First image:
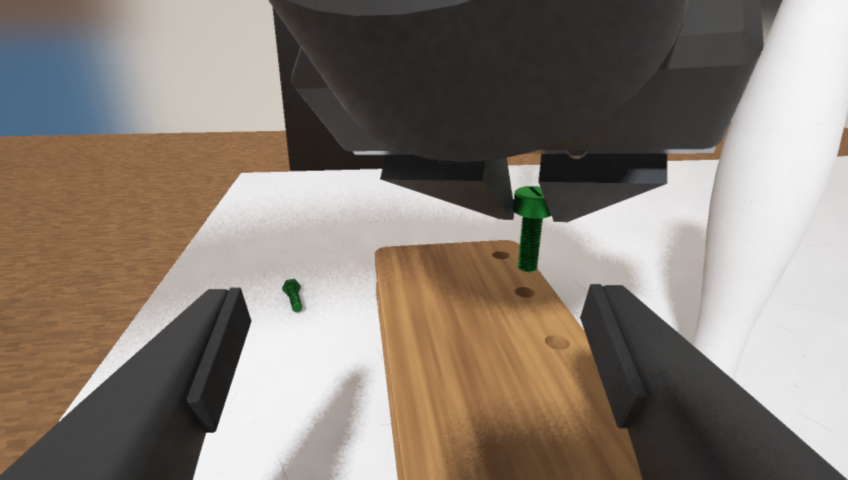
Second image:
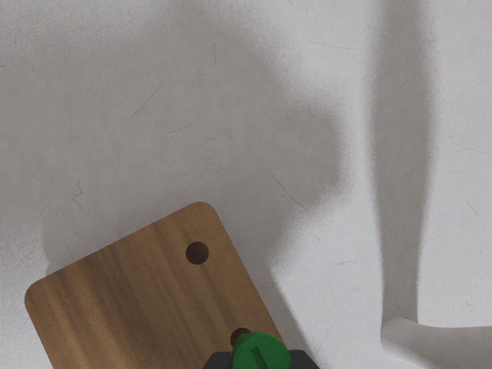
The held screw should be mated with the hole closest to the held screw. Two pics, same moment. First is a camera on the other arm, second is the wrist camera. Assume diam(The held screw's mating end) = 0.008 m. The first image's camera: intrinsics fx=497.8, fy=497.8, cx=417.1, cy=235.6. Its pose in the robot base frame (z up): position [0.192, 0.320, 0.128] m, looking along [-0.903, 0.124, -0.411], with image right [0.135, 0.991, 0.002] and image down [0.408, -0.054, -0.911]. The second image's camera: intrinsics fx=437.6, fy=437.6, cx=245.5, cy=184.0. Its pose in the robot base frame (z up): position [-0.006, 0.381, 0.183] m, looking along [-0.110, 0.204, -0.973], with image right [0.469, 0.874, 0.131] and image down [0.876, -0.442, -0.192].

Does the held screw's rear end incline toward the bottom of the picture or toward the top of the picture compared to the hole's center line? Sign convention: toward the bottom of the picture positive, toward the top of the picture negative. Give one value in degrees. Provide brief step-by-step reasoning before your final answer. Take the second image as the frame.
Tip at (246, 345)
30 mm back along its center line: (261, 365)
If it were straight, that would be at (261, 365)
The difference has a component of 0.1 px toward the bottom of the picture
At about 4.14 px/mm, that's 0.1 / 4.14 = 0.0 mm
Its rear end leans asin(0.0 / 30) = 0° that way
So: 0
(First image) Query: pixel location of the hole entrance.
(524, 292)
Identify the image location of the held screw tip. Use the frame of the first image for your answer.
(527, 267)
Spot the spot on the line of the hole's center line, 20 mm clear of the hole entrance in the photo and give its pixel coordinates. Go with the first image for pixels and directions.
(529, 247)
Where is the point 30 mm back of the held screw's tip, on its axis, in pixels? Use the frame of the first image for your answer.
(534, 196)
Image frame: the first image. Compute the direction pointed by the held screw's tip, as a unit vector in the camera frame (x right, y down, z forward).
[0.00, 0.91, 0.41]
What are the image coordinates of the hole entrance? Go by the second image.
(242, 340)
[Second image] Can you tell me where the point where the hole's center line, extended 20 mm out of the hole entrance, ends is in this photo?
(250, 350)
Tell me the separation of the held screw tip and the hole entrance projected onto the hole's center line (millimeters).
11.2 mm
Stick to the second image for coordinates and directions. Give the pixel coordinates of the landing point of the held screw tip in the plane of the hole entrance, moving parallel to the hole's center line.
(242, 340)
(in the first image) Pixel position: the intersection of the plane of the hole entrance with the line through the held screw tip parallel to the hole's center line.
(524, 292)
